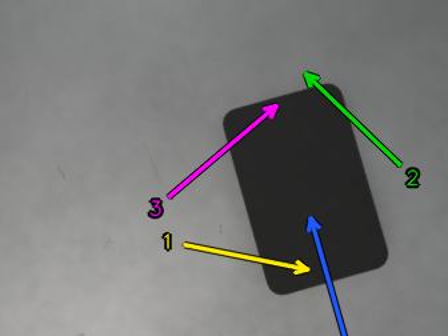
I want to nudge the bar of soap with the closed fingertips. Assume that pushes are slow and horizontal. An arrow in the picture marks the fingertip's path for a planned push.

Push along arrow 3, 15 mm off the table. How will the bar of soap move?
It slides, and turns clockwise by about 35° (seen from above).
